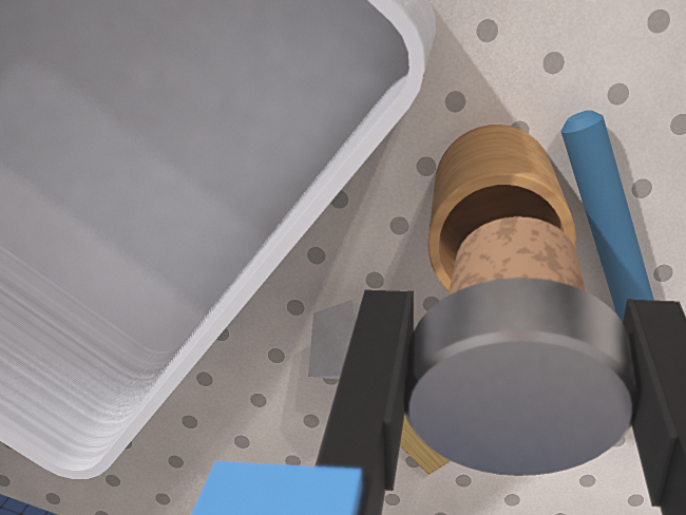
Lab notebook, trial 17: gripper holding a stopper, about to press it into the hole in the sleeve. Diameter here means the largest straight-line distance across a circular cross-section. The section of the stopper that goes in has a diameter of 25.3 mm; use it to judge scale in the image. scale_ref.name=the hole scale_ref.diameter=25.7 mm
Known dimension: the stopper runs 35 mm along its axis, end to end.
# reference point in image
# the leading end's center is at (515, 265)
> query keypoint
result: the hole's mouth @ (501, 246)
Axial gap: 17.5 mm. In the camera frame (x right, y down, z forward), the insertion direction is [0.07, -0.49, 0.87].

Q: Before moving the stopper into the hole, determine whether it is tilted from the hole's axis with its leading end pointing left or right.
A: Right
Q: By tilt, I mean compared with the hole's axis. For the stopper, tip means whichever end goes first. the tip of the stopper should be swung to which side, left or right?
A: left
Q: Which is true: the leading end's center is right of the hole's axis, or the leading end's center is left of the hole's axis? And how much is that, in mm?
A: Right, 2.2 mm
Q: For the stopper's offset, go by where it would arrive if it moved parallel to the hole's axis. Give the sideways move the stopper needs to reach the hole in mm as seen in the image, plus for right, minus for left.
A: -2.2 mm
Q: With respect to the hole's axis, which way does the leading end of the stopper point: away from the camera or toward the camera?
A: Toward
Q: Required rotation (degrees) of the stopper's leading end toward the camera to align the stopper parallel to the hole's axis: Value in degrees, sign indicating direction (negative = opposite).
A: -19
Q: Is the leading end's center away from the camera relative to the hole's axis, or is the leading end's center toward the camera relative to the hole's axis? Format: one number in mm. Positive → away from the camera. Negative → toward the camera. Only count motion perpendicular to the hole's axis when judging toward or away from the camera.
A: -2.5
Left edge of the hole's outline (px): (439, 256)
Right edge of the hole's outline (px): (564, 235)
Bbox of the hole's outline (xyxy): [439, 184, 564, 302]
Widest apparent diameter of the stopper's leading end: 122 px
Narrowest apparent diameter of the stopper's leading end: 91 px
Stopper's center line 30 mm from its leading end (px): (517, 392)
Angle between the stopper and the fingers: 14 deg
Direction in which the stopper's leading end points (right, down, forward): [0.09, -0.75, 0.66]
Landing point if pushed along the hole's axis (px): (510, 232)
